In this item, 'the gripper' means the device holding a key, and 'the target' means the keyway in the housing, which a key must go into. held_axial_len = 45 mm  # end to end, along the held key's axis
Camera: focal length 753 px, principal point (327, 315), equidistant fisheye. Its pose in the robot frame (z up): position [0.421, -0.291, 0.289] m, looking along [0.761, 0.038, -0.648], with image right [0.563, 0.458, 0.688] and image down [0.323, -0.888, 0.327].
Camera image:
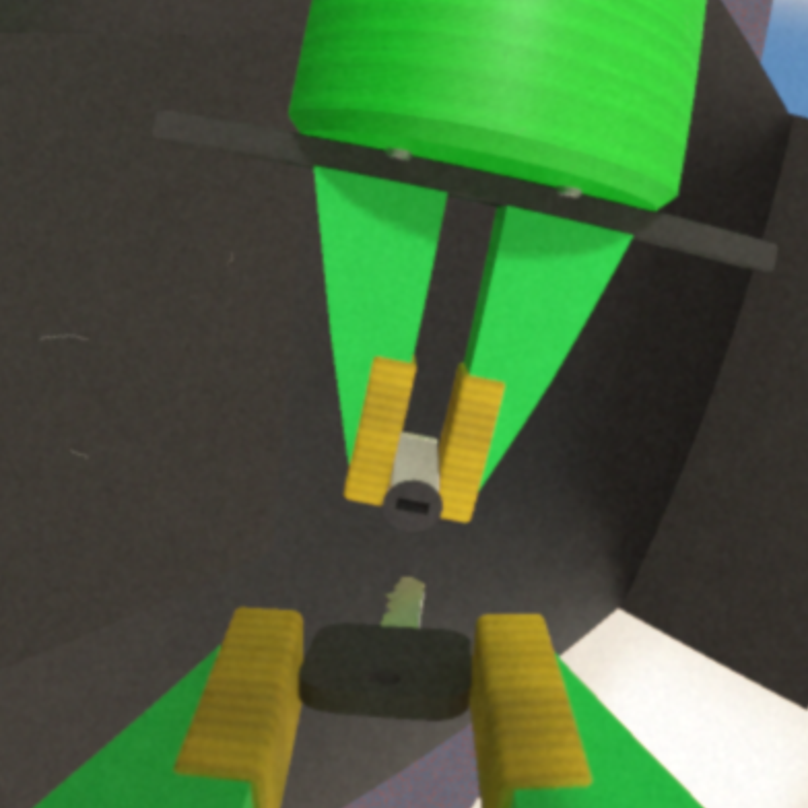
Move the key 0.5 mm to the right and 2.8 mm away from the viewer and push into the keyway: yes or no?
No. That move goes the wrong way. Tilt the key's rear end 3.1 deg to the right and 17.5 deg away from the viewer, pivoting on its tip. Turn it 11.3 deg clockwise, as seen from its rear end. Shift the key 0.5 mm to the right and 2.8 mm toward the viewer. Then slide it straight in.

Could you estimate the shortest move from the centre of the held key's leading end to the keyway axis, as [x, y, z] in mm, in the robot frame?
[-1.2, 2.5, 0.0]

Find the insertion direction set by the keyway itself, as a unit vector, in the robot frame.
[0.69, 0.34, -0.63]

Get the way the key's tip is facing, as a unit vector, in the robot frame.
[0.85, 0.10, -0.52]

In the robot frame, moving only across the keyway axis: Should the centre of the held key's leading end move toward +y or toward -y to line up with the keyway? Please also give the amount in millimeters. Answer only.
2.5 mm +y

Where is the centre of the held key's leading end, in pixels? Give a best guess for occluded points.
(407, 583)

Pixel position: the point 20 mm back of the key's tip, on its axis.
(397, 626)

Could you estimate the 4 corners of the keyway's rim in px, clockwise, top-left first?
(397, 497), (430, 503), (427, 515), (394, 508)

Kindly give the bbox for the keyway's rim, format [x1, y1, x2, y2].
[394, 497, 430, 515]

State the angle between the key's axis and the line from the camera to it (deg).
19.8

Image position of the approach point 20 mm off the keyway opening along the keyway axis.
(410, 564)

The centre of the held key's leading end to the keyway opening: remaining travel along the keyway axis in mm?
22.0 mm

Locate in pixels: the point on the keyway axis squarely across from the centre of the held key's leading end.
(410, 571)

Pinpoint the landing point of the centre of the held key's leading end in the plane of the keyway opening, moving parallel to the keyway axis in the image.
(409, 517)
